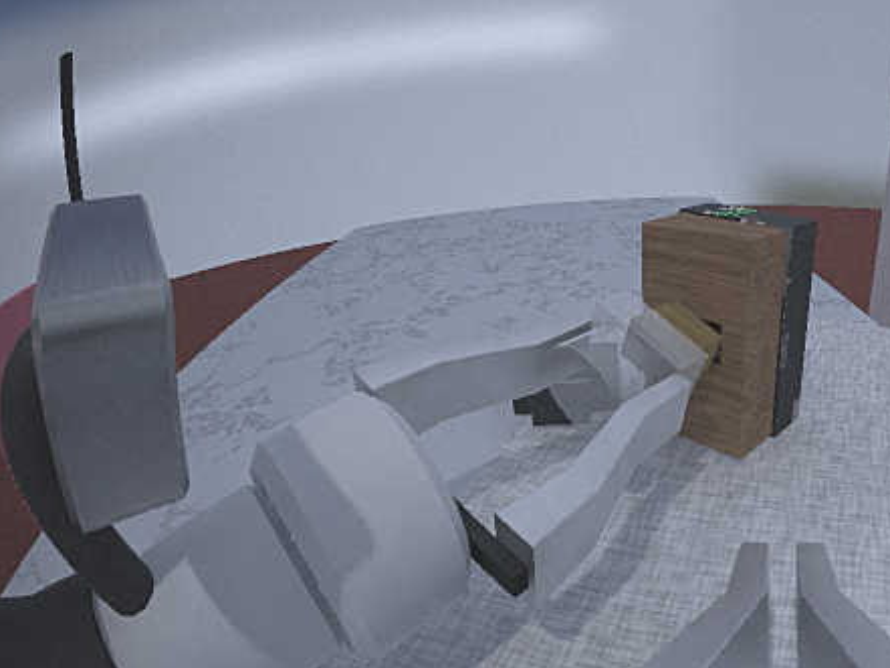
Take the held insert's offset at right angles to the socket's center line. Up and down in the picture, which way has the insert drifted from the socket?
Up

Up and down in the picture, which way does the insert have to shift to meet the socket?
Down

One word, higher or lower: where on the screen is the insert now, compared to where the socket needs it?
higher

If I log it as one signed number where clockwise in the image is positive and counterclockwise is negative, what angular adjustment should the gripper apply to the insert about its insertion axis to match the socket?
-23°

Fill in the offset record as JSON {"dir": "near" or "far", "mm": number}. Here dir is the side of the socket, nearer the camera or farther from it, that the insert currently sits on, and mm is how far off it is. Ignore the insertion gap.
{"dir": "near", "mm": 4}

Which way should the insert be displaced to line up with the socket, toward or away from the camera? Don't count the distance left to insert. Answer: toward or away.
away

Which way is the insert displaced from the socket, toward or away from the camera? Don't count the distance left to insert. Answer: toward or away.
toward

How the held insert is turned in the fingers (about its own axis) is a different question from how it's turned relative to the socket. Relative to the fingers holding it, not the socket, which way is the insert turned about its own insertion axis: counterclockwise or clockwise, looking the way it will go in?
Clockwise

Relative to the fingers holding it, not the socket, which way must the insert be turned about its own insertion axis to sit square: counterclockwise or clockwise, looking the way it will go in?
Counterclockwise
